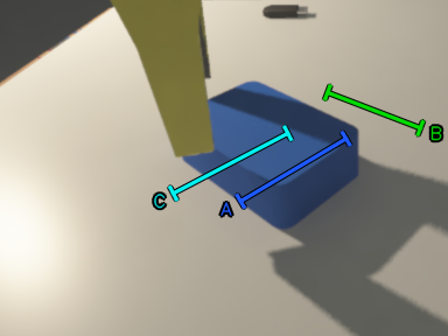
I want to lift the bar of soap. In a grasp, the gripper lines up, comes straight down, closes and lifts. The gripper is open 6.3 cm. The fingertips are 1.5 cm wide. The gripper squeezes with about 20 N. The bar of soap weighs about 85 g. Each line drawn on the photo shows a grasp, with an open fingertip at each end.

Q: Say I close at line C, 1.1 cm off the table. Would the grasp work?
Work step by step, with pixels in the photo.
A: Open fingertips: [173, 193] and [287, 133]
Way in: a finger hits the bar of soap at [297, 116].
Answer: No
